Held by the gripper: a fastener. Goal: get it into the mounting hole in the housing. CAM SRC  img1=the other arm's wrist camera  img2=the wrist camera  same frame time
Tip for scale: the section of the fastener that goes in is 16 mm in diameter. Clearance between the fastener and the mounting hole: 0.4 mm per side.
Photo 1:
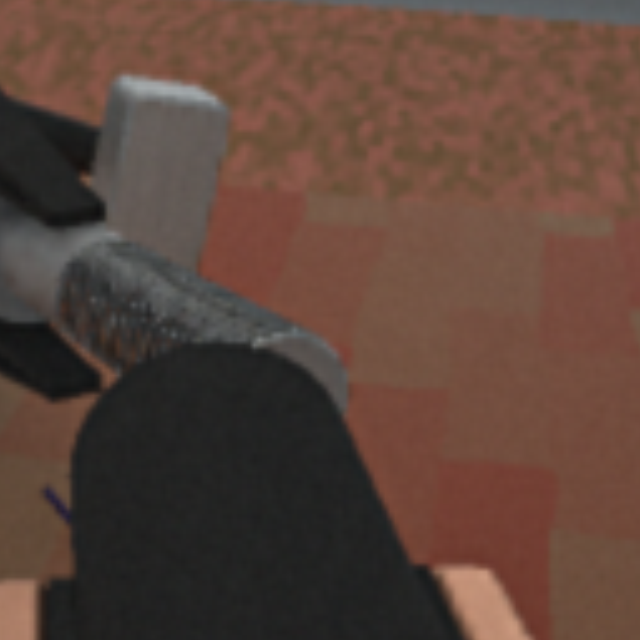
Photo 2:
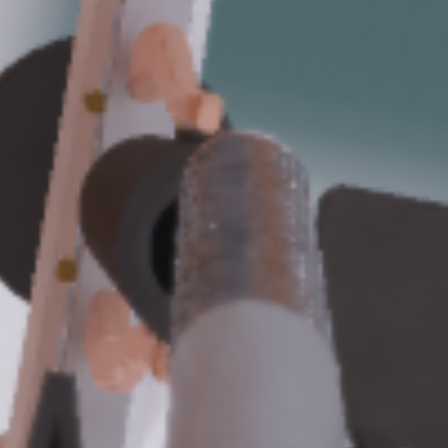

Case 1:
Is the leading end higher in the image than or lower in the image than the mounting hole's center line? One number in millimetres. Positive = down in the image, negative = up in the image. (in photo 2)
-9
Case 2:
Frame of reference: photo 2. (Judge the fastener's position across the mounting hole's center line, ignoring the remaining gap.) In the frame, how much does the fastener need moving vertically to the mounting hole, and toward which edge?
9 mm, toward the bottom edge
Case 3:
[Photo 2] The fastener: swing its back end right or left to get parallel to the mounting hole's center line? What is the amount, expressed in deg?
Right, 9°
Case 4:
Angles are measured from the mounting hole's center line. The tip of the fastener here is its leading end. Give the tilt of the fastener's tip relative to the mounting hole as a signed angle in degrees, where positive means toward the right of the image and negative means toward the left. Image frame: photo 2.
+9°
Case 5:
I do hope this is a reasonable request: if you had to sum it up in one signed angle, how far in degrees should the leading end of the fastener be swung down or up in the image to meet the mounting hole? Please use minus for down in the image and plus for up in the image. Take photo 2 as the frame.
-16°
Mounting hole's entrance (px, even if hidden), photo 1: (211, 472)
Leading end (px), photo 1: (286, 405)
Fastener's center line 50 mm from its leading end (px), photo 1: (113, 298)
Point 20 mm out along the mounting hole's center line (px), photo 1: (191, 387)
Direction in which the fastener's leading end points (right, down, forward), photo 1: [0.31, 0.07, -0.95]
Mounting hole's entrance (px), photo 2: (214, 252)
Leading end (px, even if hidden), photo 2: (244, 188)
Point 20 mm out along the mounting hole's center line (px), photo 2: (239, 269)
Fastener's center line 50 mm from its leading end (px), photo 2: (252, 375)
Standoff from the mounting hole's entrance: 14 mm
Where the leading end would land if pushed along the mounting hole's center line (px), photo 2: (227, 182)
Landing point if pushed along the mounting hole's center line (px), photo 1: (309, 466)
